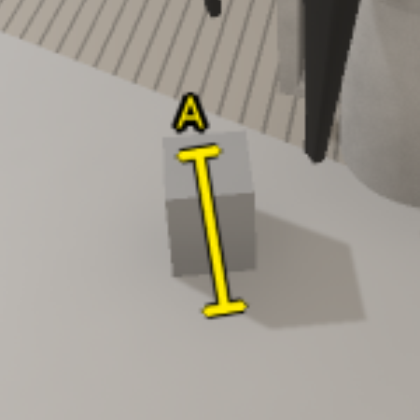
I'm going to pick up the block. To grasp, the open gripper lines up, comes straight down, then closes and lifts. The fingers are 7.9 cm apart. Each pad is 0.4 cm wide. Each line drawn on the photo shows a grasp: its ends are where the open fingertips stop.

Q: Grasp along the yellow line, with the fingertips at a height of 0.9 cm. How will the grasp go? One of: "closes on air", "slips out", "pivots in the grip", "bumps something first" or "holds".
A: holds
